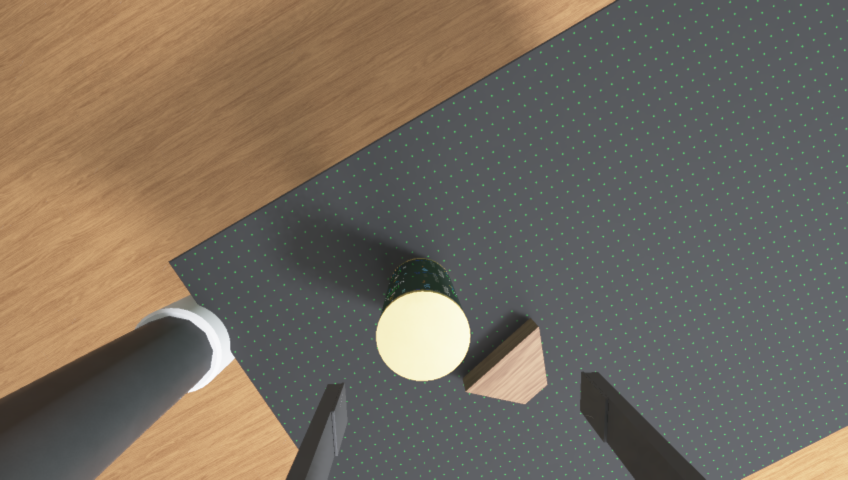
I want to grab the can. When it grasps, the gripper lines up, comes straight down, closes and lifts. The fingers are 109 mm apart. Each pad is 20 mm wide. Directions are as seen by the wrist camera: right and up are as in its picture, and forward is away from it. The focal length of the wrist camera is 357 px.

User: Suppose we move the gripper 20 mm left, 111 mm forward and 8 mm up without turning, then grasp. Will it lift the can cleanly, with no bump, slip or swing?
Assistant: Yes

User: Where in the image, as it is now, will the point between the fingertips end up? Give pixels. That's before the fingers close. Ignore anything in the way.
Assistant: (422, 323)

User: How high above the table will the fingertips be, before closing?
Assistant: 97 mm
